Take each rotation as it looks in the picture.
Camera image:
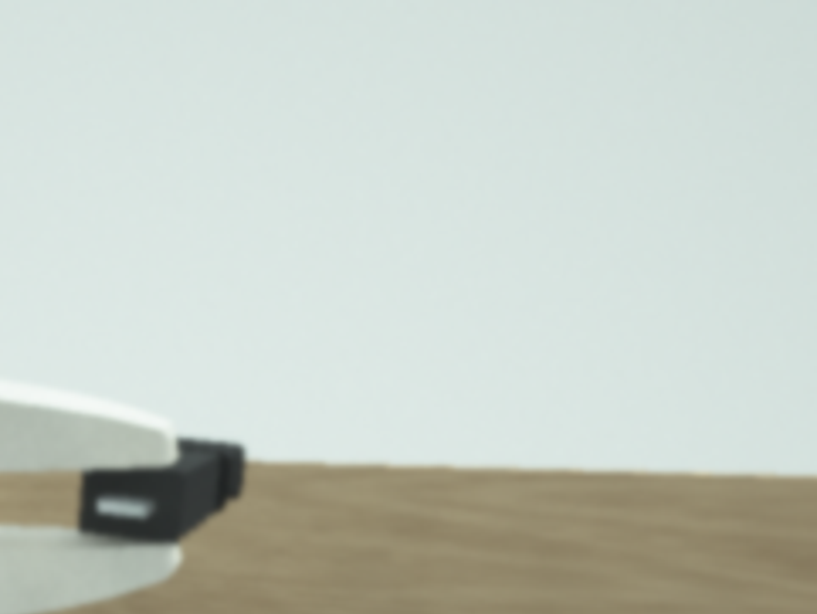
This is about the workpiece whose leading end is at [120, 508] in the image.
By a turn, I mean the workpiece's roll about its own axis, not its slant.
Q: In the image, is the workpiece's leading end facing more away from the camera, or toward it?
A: toward
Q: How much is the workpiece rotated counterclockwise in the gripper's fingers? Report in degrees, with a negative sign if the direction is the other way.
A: -6.7
